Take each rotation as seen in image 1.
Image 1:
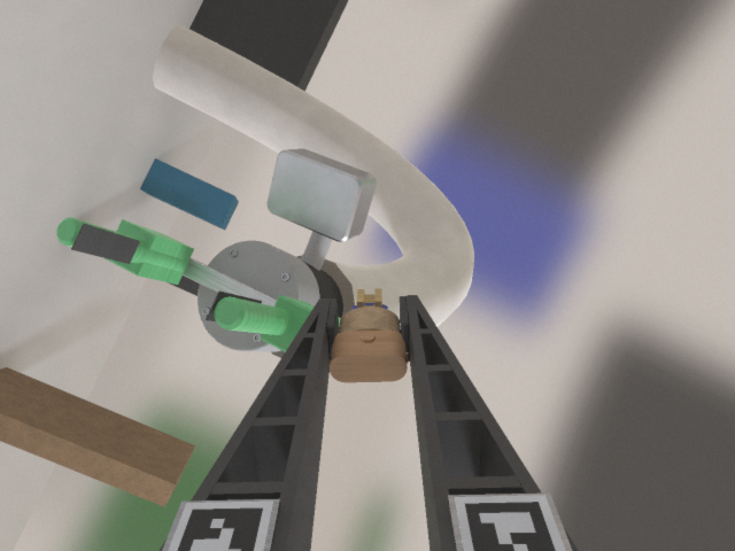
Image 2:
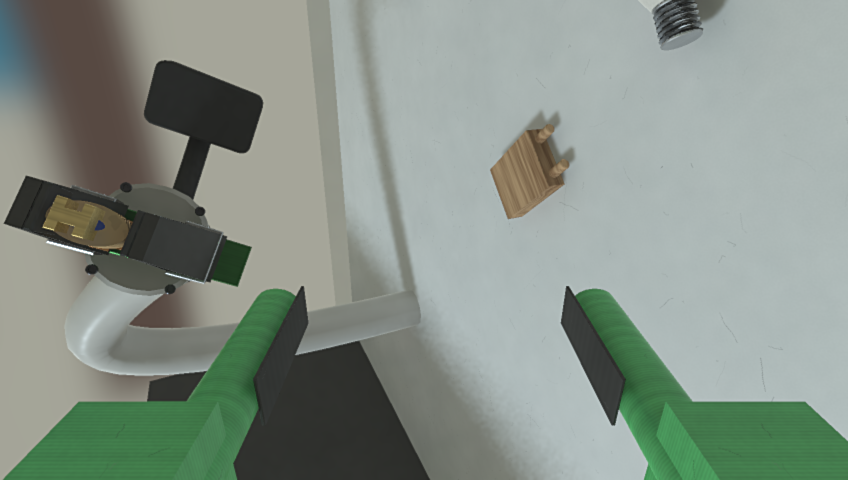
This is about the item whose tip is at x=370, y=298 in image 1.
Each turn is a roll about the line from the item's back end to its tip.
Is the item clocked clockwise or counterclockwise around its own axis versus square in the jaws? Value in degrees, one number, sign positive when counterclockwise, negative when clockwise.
0.0
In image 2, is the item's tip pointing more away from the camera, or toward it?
Toward
